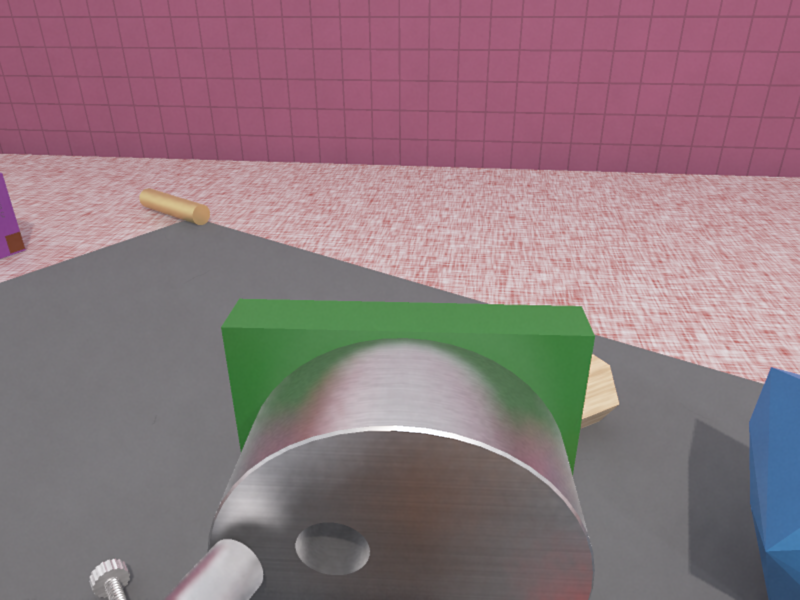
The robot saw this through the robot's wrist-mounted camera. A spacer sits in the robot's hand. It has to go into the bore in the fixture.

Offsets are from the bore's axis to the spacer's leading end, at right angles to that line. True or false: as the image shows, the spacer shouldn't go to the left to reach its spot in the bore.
True
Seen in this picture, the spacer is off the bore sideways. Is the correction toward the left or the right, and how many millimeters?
Toward the right, 16.4 mm
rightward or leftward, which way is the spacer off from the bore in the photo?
leftward
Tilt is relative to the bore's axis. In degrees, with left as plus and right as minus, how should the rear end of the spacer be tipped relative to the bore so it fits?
-19.4°
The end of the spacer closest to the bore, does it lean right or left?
It leans right.
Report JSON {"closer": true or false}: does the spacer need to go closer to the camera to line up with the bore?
{"closer": true}
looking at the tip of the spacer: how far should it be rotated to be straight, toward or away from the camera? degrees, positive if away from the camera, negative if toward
-3.3°
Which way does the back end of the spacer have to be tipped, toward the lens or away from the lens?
Away from the lens
